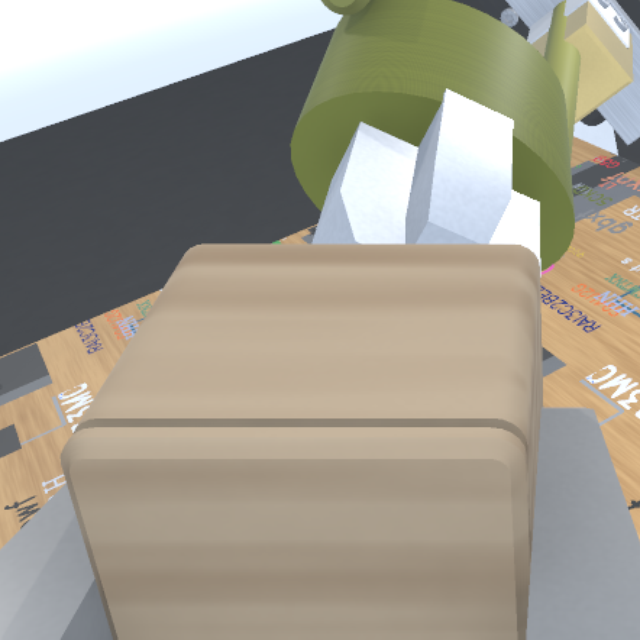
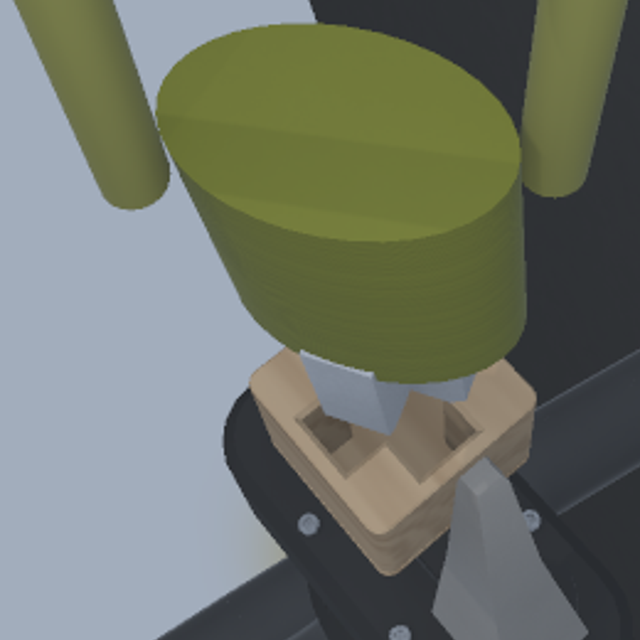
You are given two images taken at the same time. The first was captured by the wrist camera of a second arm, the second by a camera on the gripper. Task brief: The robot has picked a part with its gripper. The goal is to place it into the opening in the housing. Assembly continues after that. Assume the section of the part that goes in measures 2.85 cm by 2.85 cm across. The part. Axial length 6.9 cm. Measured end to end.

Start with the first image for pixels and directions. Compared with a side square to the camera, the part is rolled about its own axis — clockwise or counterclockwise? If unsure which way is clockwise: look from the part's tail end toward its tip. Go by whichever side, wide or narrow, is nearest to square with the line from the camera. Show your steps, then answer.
Across its tip, its midline runs from (342,265) to (496,328)
Square to the camera, that would run from (336,286) to (504,308)
So it's rolled about 18° counterclockwise
=> Counterclockwise
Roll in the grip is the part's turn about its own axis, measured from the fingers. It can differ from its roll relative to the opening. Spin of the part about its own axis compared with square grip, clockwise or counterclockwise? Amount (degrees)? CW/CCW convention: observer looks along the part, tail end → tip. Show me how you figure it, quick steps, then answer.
Across its tip, its midline runs from (342,265) to (496,328)
Square in the fingers, that would run from (362,243) to (477,349)
So it's rolled about 23° clockwise
=> Clockwise, 23°
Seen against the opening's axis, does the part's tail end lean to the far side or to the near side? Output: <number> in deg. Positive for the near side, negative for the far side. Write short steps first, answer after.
Tip at (421,297)
50 mm back along its center line: (445,125)
If it were straight, that would be at (460,134)
The difference has a component of 4.8 px to the near side
At about 5.52 px/mm, that's 4.8 / 5.52 = 0.9 mm
Its tail end leans asin(0.9 / 50) = 1° that way, so its tip points to the far side
=> 1
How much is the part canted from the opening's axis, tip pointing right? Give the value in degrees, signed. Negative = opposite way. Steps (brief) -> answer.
Tip at (421,297)
50 mm back along its center line: (445,125)
If it were straight, that would be at (460,134)
The difference has a component of 16.8 px left
At about 6.13 px/mm, that's 16.8 / 6.13 = 2.7 mm
Its tail end leans asin(2.7 / 50) = 3° that way, so its tip points right
=> 3
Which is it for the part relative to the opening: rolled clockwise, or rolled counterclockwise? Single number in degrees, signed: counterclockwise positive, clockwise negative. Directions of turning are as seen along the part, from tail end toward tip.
29
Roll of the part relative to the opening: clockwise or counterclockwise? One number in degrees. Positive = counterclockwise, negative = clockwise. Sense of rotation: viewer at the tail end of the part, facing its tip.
29
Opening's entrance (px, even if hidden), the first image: (375,387)
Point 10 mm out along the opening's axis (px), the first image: (389,335)
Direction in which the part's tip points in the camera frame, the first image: [0.05, 0.51, -0.86]
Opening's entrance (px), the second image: (391,388)
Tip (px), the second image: (396,360)
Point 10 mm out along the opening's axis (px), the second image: (388,367)
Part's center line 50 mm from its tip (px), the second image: (355,207)
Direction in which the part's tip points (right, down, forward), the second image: [0.09, 0.50, 0.86]
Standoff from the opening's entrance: 18.3 mm
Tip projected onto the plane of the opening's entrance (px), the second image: (401,399)
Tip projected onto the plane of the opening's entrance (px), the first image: (400,387)
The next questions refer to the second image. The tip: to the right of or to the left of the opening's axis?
Right
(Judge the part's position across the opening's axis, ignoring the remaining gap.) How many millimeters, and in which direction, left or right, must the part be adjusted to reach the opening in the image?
1.4 mm, left
